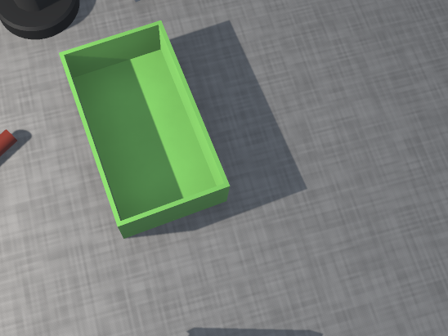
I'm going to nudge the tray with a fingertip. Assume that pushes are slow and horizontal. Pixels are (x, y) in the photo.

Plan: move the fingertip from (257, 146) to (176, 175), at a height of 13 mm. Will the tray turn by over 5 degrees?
Yes
